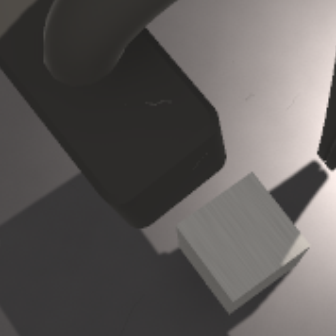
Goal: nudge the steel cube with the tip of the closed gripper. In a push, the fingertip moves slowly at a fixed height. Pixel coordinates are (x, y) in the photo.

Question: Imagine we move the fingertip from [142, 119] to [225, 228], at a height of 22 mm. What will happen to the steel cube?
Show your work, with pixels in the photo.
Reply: In the photo, it goes mostly down.
The center of mass is at [240, 246].
The push's line passes through the center of mass.
Pushing down, through the center of mass, slides it with almost no turn.
Answer: It slides along with almost no turn.
